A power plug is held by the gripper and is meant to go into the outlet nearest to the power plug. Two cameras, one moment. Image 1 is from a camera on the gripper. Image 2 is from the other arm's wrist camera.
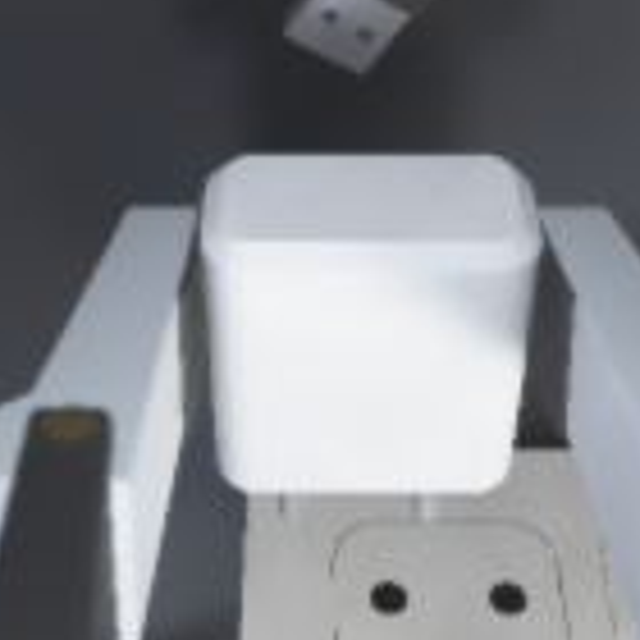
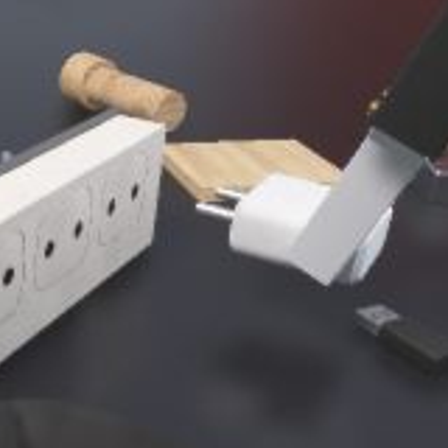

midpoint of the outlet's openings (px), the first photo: [448, 598]
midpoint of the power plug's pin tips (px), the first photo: [360, 510]
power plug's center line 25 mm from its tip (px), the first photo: [363, 394]
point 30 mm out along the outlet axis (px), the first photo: [463, 482]
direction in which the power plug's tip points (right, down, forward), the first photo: [0.00, 0.78, 0.63]
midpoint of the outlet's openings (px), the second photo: [123, 199]
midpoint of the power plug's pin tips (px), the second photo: [207, 198]
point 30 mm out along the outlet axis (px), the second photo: [200, 219]
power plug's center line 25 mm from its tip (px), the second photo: [275, 217]
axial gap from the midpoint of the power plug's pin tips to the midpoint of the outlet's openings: 26.2 mm
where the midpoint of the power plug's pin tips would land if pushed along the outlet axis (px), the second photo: [141, 182]
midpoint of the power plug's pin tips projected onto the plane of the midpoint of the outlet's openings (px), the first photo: [355, 610]
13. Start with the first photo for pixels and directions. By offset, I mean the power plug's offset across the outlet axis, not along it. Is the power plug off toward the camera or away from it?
toward
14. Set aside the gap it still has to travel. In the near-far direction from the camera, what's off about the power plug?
It's too near the camera.
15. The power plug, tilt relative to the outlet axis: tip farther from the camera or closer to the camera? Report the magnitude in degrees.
1 degree closer
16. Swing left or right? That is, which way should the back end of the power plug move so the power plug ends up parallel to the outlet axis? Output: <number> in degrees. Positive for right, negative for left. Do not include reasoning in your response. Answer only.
1
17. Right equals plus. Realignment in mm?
14.4 mm
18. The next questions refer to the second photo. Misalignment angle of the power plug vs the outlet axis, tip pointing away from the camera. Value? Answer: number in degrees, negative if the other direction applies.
-1
